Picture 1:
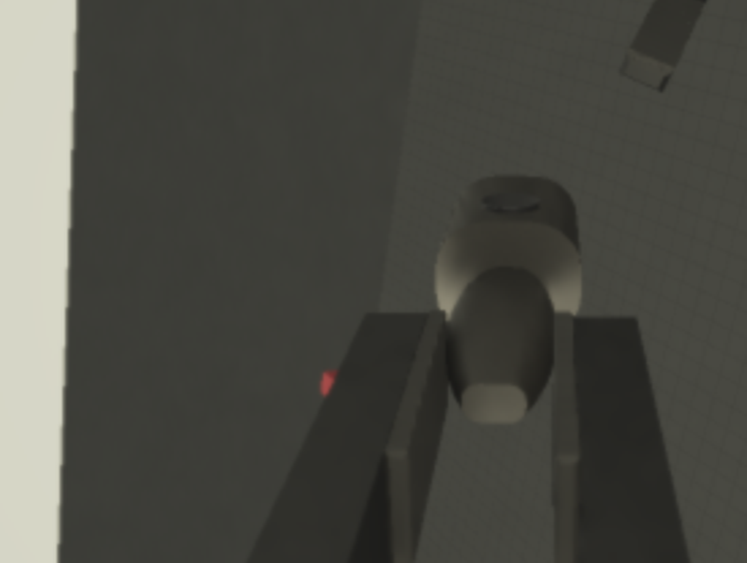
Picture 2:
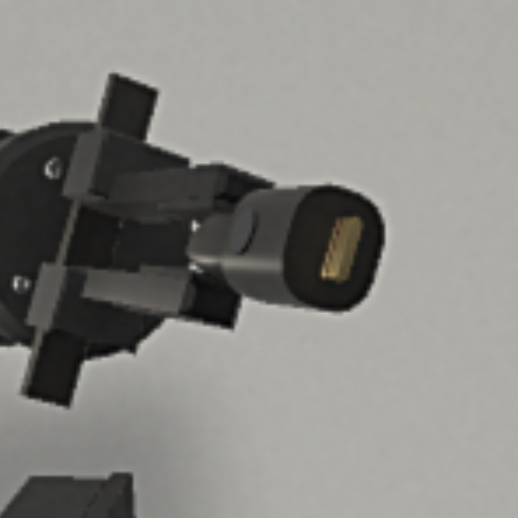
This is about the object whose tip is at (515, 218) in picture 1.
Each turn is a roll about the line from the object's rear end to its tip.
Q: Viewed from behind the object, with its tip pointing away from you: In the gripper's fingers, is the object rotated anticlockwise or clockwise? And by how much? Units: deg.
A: 0.0 deg
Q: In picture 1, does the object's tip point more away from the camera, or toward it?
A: Away
